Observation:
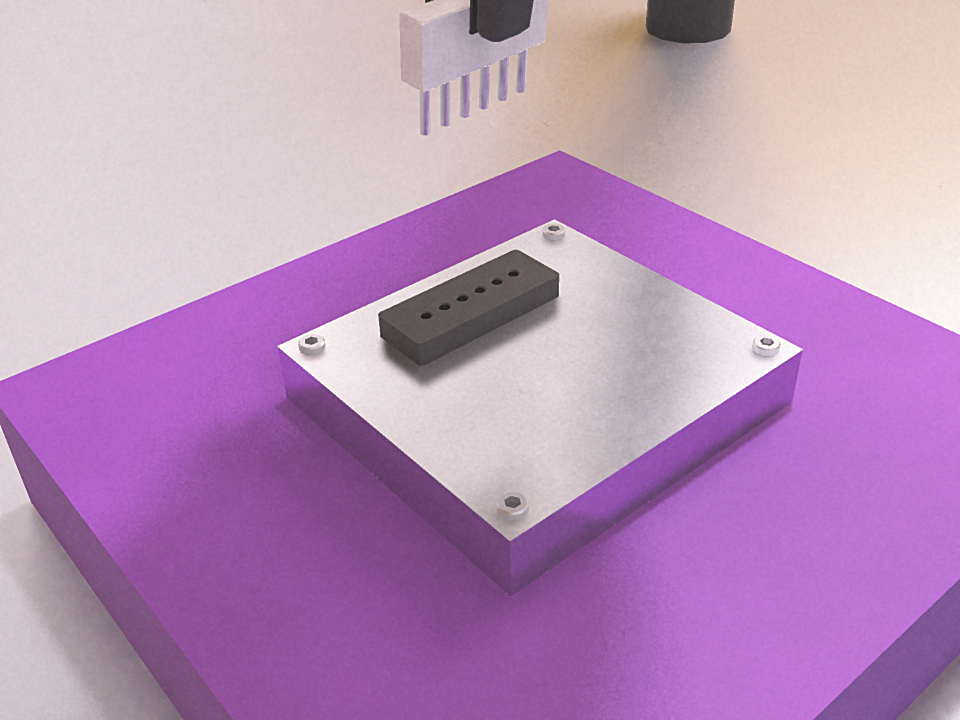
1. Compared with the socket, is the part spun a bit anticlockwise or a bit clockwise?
anticlockwise

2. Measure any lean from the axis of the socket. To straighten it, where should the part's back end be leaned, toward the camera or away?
It should be leaned away from the camera.

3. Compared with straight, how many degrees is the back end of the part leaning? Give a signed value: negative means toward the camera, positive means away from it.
-6°

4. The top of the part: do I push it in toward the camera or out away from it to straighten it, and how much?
Out away from the camera, 6 degrees

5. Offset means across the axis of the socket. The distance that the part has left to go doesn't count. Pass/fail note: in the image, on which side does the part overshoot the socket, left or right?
Right

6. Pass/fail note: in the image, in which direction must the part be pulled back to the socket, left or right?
Left

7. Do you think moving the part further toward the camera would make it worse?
Yes

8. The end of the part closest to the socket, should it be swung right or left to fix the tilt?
It should be swung right.
